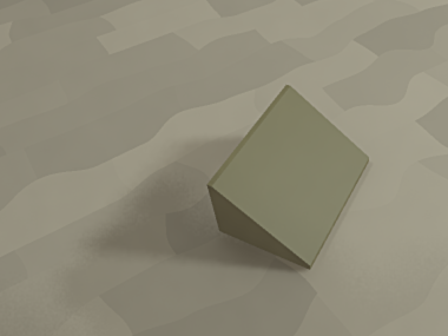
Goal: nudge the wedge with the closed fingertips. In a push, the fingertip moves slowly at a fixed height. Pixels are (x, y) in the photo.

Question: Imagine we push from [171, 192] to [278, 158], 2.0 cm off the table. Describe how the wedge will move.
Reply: It slides, and turns counterclockwise by about 25° (seen from above).
